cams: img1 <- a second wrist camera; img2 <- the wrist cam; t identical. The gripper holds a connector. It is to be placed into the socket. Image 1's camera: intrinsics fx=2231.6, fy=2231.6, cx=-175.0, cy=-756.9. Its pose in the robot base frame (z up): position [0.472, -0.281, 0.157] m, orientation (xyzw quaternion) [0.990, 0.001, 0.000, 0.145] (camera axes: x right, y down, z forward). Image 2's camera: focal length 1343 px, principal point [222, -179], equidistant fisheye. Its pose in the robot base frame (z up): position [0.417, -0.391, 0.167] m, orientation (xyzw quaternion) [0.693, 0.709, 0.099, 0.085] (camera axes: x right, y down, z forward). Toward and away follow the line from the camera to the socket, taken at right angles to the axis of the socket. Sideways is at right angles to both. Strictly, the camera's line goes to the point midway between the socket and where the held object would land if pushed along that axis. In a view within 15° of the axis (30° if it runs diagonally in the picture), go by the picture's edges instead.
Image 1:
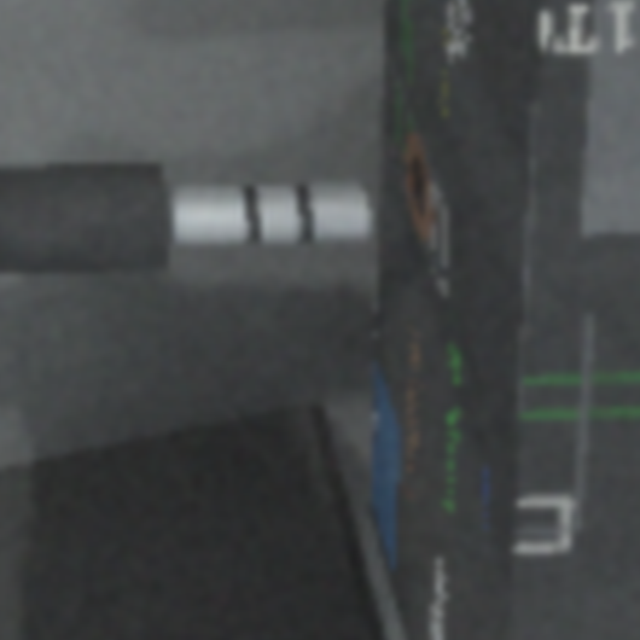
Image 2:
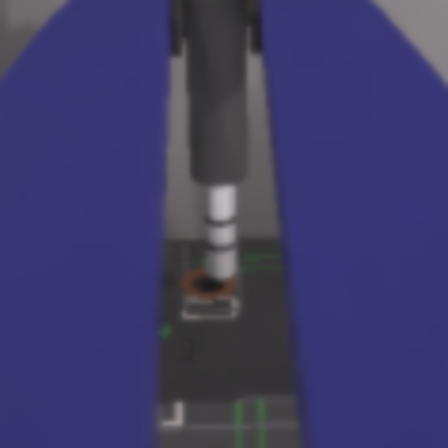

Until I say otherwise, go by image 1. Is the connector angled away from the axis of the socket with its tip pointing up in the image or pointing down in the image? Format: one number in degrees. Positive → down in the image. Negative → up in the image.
1.0
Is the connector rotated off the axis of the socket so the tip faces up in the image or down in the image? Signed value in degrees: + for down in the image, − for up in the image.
1.0
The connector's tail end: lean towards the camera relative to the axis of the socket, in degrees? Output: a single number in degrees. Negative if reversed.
-0.8
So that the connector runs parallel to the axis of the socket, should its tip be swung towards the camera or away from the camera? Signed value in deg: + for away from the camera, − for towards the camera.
0.8
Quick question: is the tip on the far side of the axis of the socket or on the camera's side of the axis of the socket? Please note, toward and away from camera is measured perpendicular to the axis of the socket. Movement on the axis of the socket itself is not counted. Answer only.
camera's side
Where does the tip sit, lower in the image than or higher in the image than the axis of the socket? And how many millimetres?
lower, 1.5 mm
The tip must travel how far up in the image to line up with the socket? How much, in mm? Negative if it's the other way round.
1.5
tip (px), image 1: [371, 211]
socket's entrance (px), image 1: [419, 186]
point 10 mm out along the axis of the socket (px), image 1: [275, 191]
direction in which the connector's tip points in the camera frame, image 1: [1.00, -0.03, -0.03]
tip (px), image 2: [221, 274]
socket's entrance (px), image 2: [208, 283]
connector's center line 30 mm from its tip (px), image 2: [215, 46]
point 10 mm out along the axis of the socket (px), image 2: [206, 216]
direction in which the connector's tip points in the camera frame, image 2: [0.02, 0.97, 0.24]
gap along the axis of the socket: 4.3 mm
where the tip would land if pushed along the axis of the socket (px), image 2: [222, 303]
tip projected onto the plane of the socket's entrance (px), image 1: [435, 209]
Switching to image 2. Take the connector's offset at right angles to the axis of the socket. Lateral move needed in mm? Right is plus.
-1.6 mm
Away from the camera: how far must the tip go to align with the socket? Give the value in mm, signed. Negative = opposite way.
4.3
